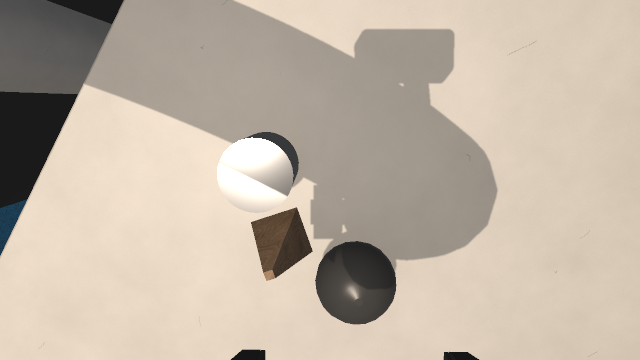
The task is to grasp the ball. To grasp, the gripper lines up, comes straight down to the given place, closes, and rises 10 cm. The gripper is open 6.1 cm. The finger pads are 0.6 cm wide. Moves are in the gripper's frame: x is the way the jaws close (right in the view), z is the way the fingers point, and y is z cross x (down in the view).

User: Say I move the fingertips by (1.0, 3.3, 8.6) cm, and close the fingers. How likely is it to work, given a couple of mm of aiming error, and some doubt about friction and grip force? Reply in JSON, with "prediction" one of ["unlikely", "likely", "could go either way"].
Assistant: {"prediction": "unlikely"}

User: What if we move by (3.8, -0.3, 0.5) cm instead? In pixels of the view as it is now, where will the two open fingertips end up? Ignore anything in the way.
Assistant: (375, 340) and (547, 342)
